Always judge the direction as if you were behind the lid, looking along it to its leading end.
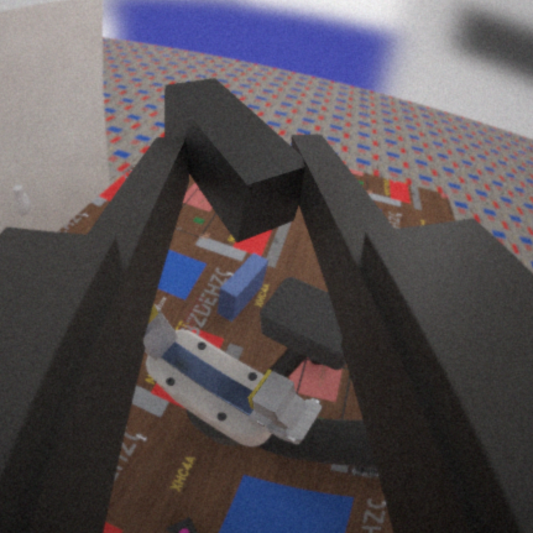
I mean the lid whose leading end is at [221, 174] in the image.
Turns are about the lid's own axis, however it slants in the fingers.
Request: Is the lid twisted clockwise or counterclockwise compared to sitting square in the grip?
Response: Counterclockwise
